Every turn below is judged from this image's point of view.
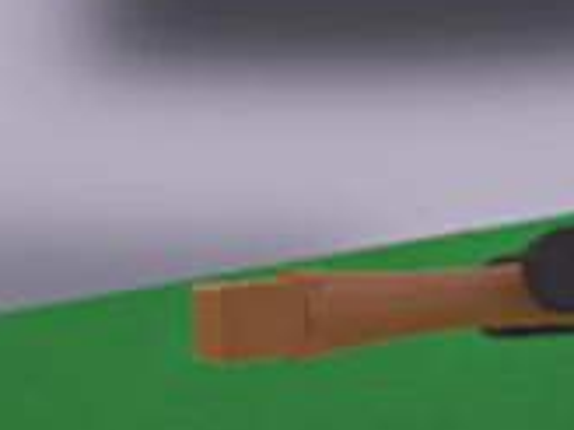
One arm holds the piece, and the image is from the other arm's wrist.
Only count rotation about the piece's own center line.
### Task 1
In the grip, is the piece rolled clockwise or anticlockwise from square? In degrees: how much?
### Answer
16° clockwise
